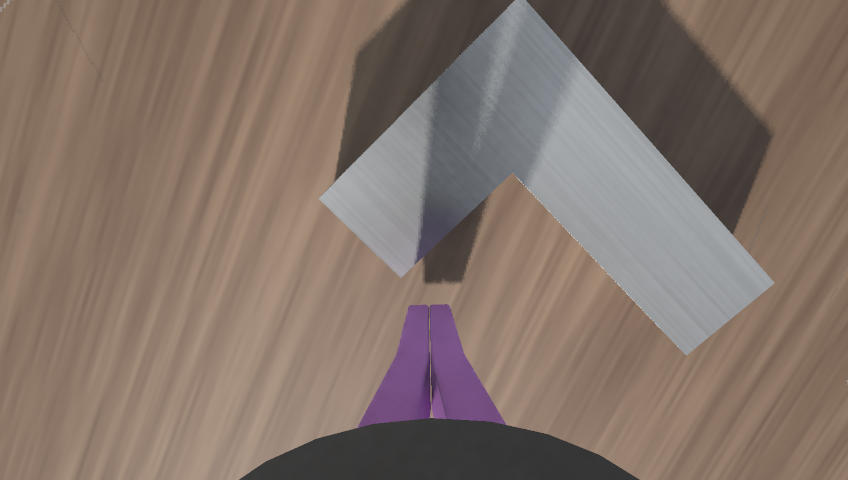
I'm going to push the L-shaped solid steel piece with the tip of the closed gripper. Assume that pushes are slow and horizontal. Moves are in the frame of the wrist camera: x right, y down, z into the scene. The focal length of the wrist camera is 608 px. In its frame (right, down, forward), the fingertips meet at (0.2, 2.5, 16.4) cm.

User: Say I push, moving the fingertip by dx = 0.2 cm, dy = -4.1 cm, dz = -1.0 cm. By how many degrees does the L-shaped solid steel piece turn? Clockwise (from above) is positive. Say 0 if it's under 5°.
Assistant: 24

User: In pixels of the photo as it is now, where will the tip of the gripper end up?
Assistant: (436, 175)

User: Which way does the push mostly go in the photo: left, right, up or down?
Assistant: up

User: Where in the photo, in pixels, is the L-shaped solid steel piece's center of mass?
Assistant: (543, 179)
